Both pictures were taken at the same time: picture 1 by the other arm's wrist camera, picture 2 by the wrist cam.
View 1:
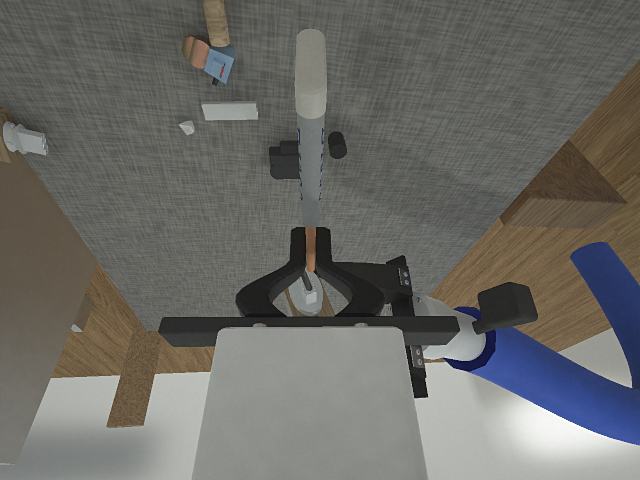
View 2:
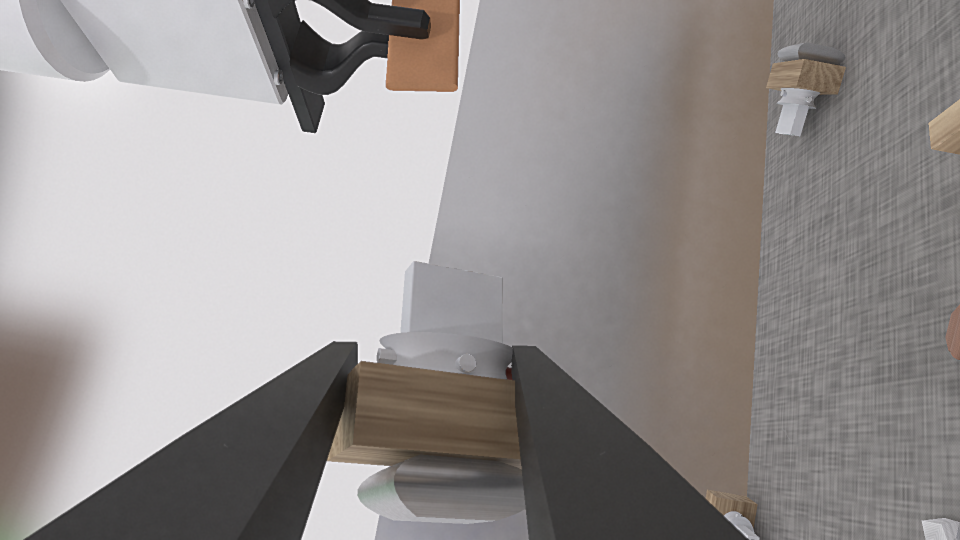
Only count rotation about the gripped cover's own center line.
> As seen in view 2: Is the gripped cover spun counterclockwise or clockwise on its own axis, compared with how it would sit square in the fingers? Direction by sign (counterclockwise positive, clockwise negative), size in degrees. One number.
-21
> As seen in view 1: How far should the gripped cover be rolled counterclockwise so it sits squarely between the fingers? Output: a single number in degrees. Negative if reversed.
-21
